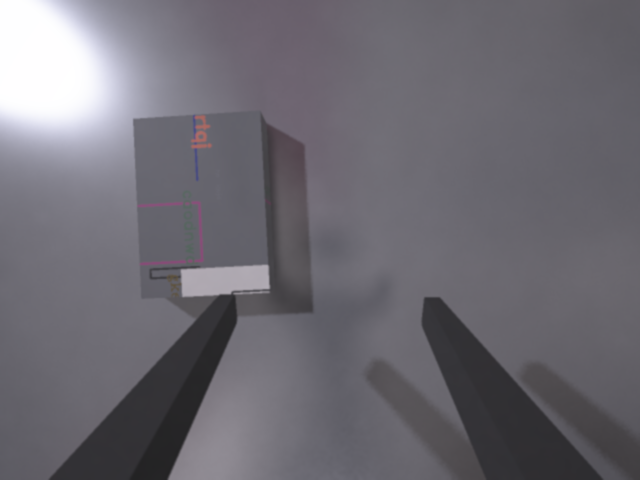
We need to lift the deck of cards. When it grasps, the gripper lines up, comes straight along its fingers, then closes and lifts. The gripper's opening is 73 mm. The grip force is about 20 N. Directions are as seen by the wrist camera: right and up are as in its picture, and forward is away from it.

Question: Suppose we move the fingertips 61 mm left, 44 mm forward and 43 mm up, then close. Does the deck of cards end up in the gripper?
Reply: Yes.

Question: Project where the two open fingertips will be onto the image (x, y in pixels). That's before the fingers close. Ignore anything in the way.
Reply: [139, 209] and [279, 210]

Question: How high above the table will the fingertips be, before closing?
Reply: 10 mm

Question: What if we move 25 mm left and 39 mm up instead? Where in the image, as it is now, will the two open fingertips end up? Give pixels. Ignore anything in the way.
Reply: [173, 207] and [358, 208]

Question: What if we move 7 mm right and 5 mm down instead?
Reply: [253, 320] and [439, 323]

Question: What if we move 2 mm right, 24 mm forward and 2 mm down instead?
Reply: [253, 302] and [411, 304]
